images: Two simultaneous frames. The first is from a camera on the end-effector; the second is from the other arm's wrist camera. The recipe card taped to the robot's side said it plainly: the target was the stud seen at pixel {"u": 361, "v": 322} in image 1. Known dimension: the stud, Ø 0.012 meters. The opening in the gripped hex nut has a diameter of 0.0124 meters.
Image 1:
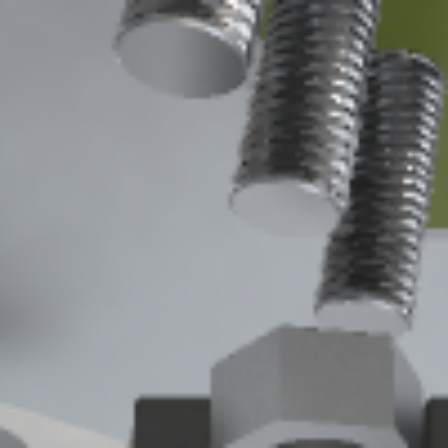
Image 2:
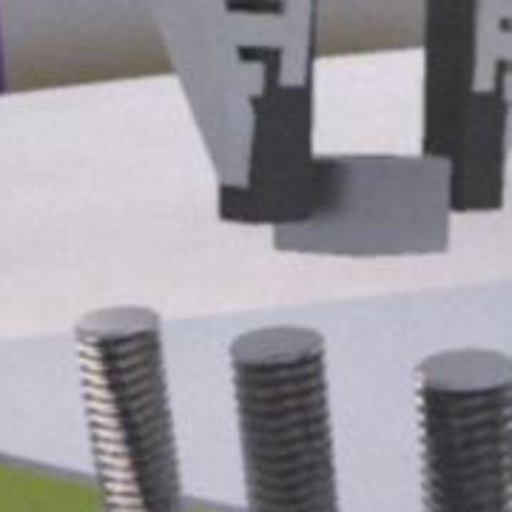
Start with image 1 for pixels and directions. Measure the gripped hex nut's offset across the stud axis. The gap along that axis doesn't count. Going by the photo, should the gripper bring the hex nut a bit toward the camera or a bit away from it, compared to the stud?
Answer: A bit away from the camera, 12.8 mm.
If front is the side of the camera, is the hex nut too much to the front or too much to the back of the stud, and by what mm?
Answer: Too much to the front, 12.8 mm.
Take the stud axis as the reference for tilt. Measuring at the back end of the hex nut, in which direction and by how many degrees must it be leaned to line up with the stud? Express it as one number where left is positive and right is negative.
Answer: +9°
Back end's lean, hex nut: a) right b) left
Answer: a
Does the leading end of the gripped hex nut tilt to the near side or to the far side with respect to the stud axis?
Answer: far side
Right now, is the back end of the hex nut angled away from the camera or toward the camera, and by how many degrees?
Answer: Toward the camera, 5 degrees
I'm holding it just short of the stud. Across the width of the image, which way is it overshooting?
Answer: To the left.
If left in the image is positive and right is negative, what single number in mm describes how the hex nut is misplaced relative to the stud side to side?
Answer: +3.8 mm
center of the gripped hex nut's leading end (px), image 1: (318, 371)
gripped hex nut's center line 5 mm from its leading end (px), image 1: (318, 415)
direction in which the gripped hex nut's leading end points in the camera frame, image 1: [0.00, -0.93, 0.36]
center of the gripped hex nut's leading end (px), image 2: (361, 246)
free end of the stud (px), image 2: (466, 365)
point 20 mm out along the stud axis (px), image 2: (458, 189)
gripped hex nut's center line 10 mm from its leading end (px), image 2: (362, 158)
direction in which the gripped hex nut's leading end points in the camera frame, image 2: [-0.03, 0.99, 0.12]
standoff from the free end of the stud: 12.3 mm
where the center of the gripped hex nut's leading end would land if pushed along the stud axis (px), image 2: (367, 348)
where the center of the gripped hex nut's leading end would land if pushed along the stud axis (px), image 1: (336, 267)
